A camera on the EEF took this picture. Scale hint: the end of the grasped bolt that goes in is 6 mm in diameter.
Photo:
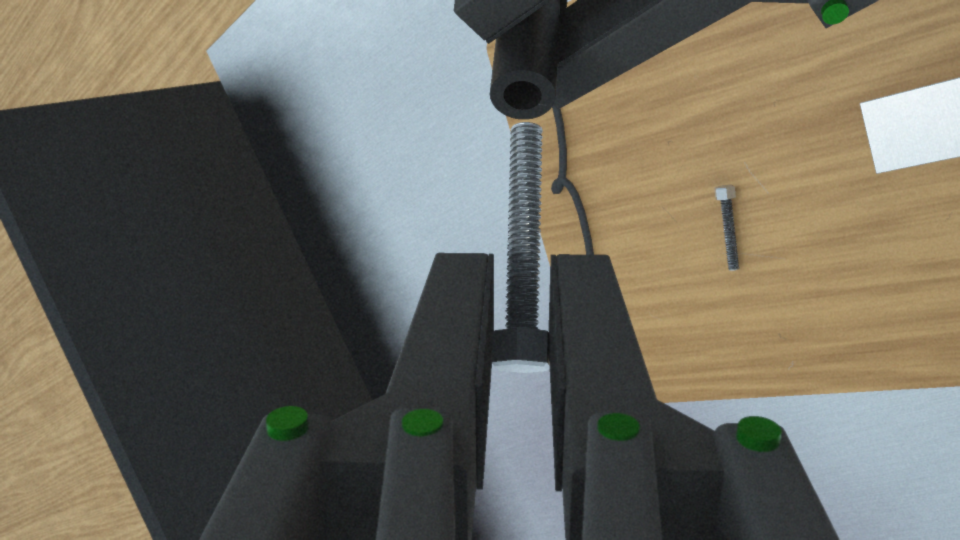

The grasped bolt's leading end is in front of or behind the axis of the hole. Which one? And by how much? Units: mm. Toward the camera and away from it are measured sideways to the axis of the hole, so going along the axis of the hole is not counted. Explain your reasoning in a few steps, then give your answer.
Tip at (526, 128), hole at (522, 95)
Gap along the axis ≈ 9.7 mm
Pushed straight in, it lands at (529, 91)
Its miss has a component of 4.4 px toward the viewer
Scale that way ≈ 3.98 px/mm
Offset = 4.4 / 3.98 = 1.1 mm
=> 1.1 mm in front
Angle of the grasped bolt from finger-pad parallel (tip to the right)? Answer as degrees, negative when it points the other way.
1
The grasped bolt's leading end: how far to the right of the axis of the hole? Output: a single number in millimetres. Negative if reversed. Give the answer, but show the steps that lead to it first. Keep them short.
Tip at (526, 128), hole at (522, 95)
Gap along the axis ≈ 9.7 mm
Pushed straight in, it lands at (529, 91)
Its miss has a component of 6.4 px to the right
Scale that way ≈ 5.3 px/mm
Offset = 6.4 / 5.3 = 1.2 mm
=> 1.2
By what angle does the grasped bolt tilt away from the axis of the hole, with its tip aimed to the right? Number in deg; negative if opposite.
-3
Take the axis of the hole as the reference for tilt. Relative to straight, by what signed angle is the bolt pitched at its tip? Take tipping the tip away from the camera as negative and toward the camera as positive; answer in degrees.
+20°
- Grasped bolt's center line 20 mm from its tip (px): (524, 233)
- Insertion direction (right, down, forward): [0.09, -0.81, 0.58]
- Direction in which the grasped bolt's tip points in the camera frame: [0.04, -0.96, 0.26]
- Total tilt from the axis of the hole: 20°
